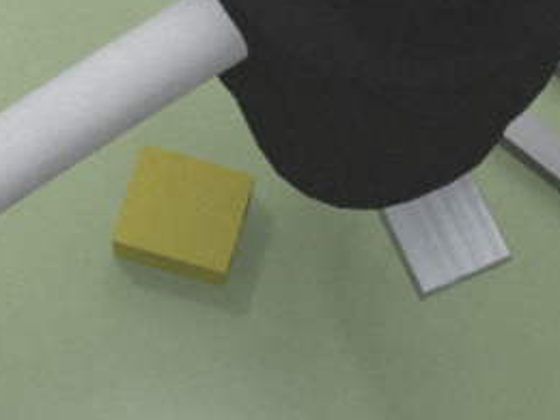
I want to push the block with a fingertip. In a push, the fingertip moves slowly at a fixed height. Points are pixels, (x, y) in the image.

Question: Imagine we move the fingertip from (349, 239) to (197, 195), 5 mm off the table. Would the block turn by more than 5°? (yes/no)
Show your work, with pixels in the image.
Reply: In the image, it goes mostly left.
The center of mass is at (183, 216).
The push's line passes above the center of mass.
Pushing left, above the center of mass, turns it counterclockwise.
Answer: yes
